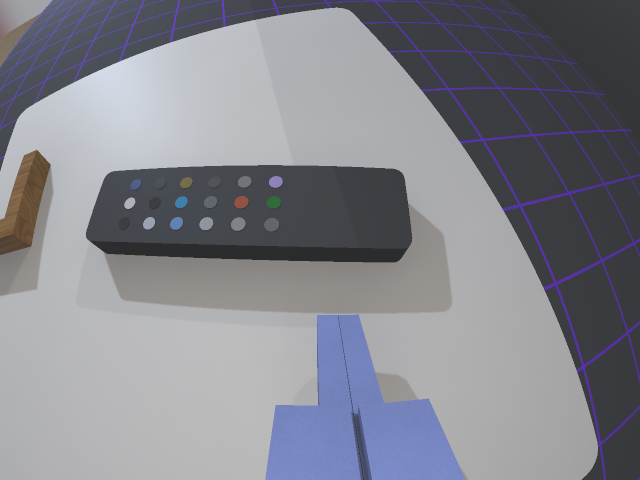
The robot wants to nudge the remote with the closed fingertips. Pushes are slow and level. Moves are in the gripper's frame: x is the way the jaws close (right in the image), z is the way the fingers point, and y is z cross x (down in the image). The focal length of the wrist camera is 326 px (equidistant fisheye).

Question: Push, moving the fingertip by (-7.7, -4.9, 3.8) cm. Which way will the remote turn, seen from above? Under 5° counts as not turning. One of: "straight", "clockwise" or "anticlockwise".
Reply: clockwise

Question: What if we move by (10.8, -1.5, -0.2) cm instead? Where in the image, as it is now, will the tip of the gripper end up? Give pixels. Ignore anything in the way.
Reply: (550, 293)

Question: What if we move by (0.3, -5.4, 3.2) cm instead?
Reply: (340, 200)
